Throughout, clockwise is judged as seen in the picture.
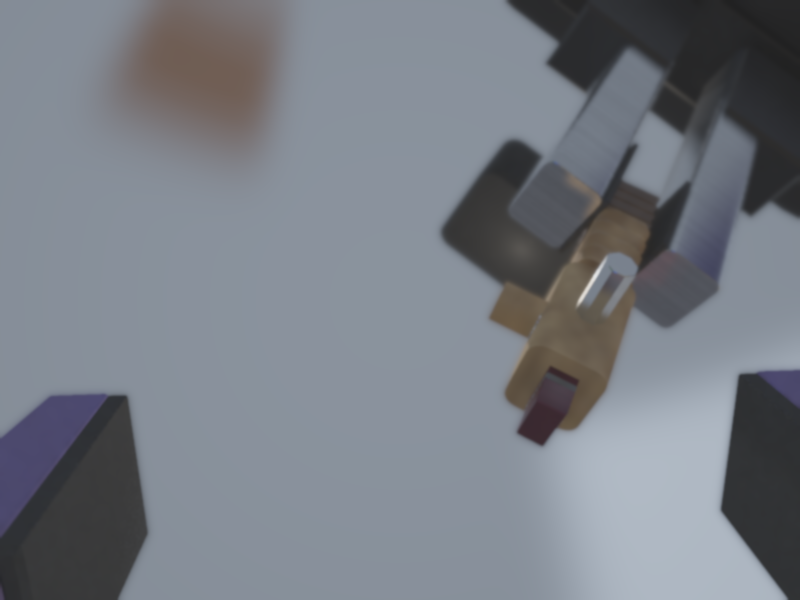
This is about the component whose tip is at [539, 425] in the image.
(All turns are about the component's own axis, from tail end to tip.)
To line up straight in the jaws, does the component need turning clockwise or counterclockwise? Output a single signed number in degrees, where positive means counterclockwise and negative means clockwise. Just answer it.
-12

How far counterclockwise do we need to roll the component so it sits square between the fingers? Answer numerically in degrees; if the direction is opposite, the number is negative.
-12

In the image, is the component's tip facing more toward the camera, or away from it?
Toward
